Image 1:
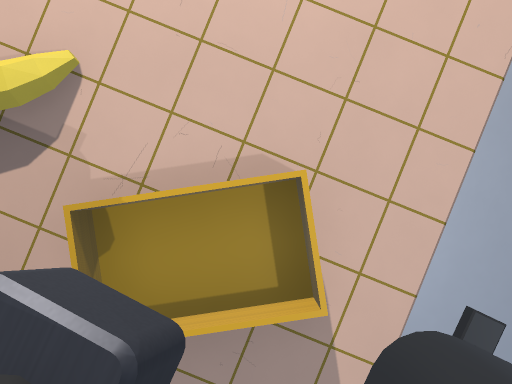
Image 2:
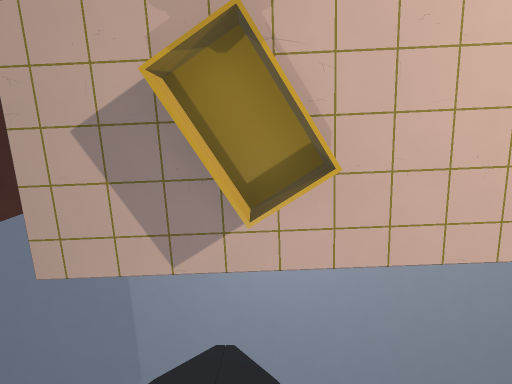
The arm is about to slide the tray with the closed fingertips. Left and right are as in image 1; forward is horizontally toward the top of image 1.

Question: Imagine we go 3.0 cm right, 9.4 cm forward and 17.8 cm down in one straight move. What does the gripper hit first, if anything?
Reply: Nothing
